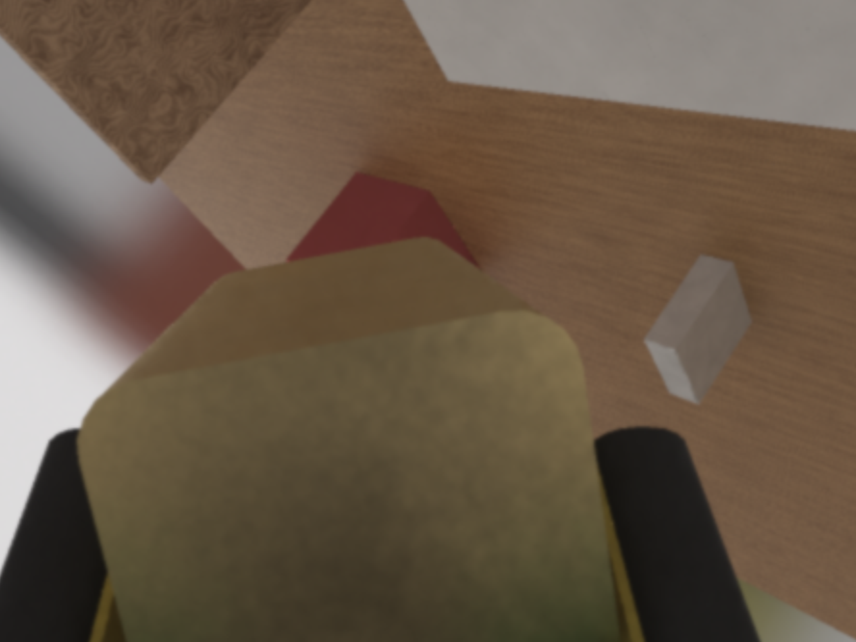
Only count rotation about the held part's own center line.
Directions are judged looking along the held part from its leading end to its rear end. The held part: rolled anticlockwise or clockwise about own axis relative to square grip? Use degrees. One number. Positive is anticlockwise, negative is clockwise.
-10.2
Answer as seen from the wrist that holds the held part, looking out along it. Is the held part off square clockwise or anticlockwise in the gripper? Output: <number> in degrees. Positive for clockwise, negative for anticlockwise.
-10.2
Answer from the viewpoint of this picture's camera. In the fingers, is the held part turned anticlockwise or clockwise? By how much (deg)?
Anticlockwise, 10.2°
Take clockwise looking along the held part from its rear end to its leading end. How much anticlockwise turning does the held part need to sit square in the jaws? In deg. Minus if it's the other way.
-10.2
